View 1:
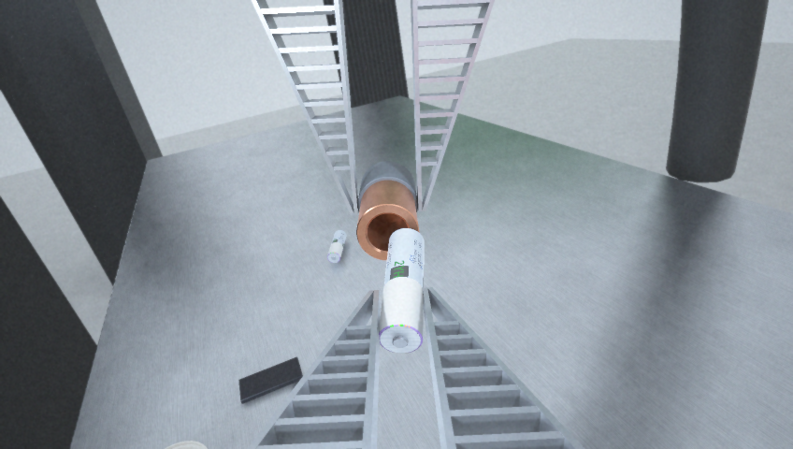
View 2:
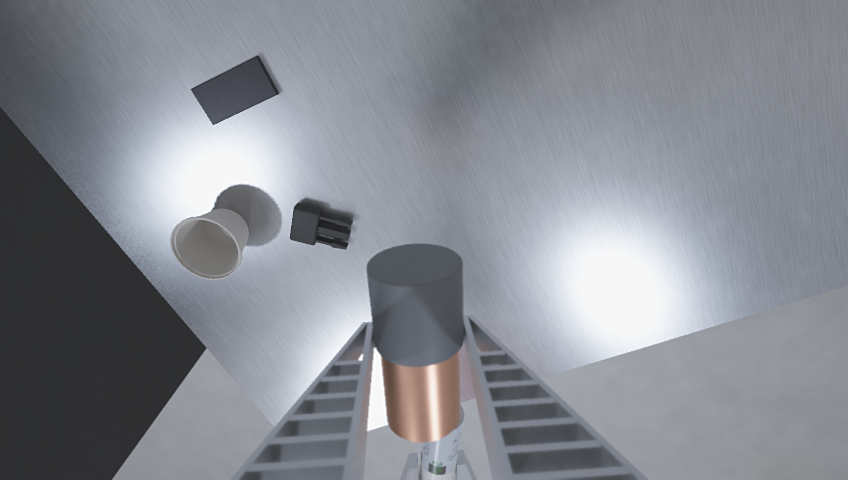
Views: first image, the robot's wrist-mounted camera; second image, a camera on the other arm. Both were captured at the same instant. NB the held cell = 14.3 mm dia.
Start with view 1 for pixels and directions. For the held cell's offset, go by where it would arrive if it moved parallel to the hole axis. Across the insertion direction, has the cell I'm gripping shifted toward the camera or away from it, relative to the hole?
It has shifted away from the camera.
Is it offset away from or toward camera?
Away
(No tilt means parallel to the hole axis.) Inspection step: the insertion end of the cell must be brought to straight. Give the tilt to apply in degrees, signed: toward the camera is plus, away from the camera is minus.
-12°
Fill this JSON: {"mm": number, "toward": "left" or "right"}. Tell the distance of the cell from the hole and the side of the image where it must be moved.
{"mm": 7.5, "toward": "left"}
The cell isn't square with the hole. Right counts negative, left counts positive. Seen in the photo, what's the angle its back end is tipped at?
5°
